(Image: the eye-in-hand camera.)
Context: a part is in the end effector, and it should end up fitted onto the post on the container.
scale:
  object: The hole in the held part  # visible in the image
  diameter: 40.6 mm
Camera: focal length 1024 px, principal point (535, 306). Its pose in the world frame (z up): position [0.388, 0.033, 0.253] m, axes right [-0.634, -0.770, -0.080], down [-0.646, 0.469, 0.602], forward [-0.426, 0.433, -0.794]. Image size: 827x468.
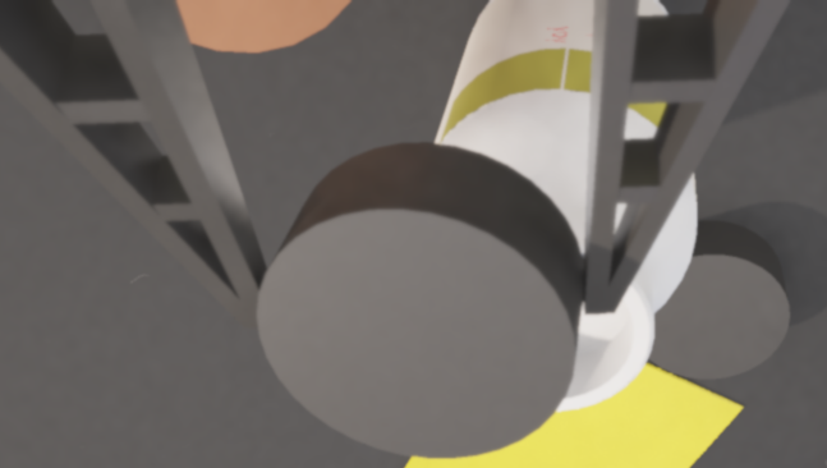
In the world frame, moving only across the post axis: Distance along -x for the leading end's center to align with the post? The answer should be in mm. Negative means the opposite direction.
27.5
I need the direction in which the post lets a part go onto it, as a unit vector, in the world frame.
[0.00, 0.00, -1.00]
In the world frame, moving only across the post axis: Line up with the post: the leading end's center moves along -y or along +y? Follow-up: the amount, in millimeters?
+y, 3.1 mm
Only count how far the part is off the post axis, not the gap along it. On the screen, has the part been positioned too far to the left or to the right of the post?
It has been positioned too far to the left.
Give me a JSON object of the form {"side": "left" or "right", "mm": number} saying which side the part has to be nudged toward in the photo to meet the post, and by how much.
{"side": "right", "mm": 18.7}
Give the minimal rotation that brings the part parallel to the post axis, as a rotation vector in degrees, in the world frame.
[2, -1, 0]
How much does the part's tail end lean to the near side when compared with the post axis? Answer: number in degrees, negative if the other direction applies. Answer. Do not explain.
-1
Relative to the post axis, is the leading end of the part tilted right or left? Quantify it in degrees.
Right, 2 deg
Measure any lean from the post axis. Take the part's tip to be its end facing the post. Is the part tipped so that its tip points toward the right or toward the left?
Its tip points toward the right.
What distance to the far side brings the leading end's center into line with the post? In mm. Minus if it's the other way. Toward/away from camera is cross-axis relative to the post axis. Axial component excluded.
20.3
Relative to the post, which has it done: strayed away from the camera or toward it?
toward
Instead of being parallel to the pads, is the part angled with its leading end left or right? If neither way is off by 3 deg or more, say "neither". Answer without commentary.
Right
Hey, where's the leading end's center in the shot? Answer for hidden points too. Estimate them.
(439, 271)
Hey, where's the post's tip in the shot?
(543, 333)
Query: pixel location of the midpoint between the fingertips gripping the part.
(430, 309)
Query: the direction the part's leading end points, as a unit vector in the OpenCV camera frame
[0.11, -0.61, 0.78]
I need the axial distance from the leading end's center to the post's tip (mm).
15.1 mm
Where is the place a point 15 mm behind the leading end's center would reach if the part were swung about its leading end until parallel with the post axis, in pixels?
(422, 332)
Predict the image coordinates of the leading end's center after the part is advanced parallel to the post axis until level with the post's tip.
(453, 218)
